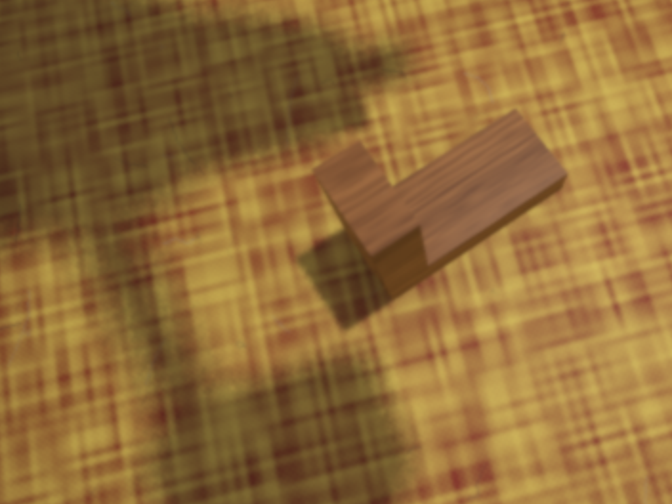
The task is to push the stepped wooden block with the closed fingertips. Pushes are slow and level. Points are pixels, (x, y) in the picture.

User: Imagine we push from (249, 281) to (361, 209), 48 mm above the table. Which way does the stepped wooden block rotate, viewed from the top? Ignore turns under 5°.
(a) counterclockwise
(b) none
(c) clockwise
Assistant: b
